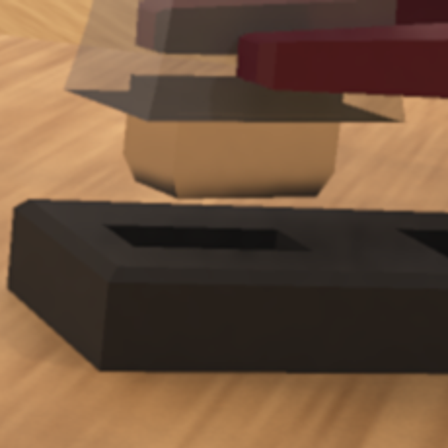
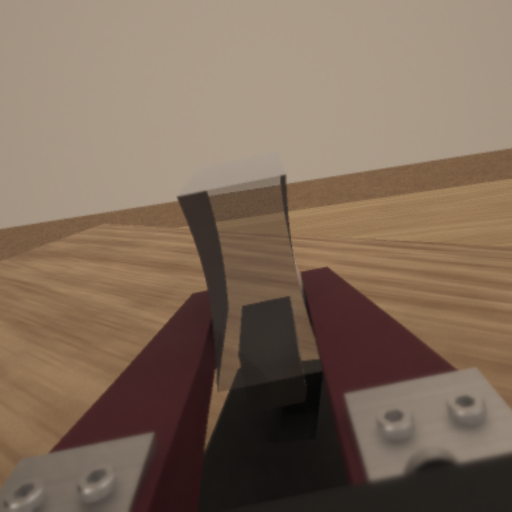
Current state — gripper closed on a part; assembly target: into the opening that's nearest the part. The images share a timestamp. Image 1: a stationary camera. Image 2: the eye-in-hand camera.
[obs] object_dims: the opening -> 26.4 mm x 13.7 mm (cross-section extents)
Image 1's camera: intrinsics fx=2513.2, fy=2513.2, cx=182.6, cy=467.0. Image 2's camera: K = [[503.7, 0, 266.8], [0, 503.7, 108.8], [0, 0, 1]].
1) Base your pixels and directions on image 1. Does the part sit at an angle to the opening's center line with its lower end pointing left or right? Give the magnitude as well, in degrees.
0°
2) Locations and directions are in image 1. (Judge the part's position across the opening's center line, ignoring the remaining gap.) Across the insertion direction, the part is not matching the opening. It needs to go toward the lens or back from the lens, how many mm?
Back from the lens, 1.6 mm.
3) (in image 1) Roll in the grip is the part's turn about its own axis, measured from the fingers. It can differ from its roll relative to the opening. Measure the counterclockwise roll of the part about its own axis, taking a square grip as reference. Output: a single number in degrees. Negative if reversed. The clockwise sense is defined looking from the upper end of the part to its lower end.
0
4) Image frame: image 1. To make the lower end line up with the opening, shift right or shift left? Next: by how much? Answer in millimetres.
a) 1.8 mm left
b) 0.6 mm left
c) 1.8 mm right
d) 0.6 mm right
a
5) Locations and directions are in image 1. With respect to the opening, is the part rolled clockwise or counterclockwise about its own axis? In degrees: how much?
counterclockwise, 11°
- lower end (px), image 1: (226, 189)
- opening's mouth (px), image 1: (207, 237)
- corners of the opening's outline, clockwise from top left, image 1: (102, 224), (277, 229), (314, 251), (133, 247)
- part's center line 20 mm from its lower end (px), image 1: (242, 43)
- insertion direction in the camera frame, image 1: [-0.10, 0.95, 0.29]
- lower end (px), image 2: (278, 378)
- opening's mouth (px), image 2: (292, 403)
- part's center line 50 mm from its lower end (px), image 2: (238, 182)
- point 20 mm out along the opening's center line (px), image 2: (277, 326)
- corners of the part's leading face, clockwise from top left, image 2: (255, 359), (297, 351), (304, 401), (255, 411)
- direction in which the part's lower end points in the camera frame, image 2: [0.20, 0.98, 0.03]
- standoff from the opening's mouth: 7.3 mm
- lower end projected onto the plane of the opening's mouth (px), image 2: (283, 407)
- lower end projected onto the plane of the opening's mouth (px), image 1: (220, 241)
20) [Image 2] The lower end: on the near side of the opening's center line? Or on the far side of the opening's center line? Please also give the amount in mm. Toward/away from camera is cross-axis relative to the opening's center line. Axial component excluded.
near side, 0.5 mm
